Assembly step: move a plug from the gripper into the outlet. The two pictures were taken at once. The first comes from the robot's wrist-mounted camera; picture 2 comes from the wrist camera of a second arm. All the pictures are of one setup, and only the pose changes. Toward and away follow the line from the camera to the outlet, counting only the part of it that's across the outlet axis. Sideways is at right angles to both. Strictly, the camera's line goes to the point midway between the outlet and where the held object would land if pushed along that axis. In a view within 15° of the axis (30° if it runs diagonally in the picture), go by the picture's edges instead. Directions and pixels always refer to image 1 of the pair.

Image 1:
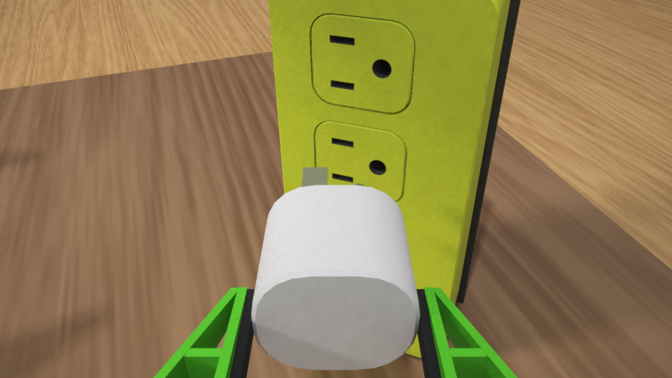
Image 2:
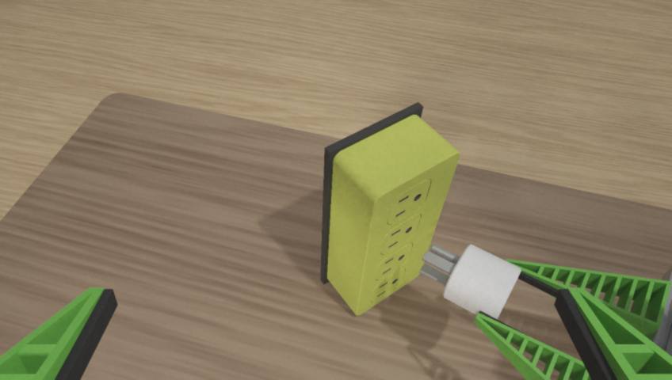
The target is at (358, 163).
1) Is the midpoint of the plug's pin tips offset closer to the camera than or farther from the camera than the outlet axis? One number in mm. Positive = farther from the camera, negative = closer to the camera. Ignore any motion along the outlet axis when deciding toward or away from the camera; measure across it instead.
-4.6

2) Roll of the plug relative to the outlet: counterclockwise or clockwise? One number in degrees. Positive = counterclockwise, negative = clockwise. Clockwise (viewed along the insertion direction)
0
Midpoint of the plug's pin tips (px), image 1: (335, 189)

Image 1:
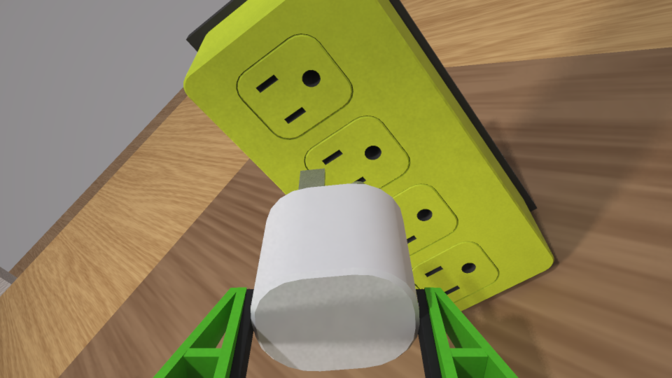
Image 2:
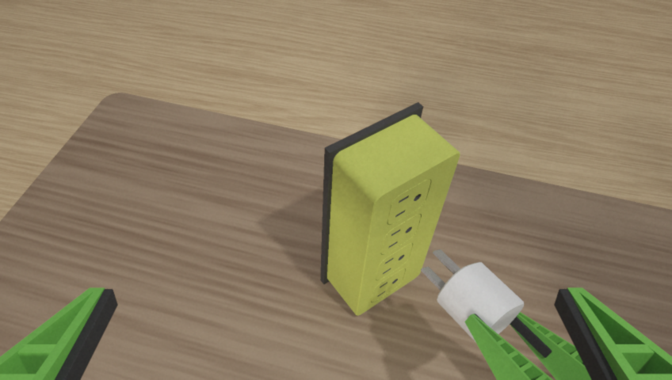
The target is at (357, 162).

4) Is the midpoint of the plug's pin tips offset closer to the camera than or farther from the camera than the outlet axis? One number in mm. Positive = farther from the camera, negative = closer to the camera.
-9.5

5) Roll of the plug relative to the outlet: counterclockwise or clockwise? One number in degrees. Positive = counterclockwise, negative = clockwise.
-30
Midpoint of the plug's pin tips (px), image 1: (335, 189)
